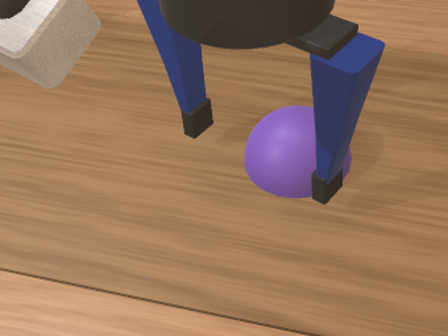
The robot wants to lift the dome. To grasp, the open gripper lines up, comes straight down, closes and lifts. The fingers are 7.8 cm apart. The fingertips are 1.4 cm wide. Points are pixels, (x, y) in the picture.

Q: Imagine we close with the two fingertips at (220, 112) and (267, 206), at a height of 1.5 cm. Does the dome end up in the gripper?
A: No
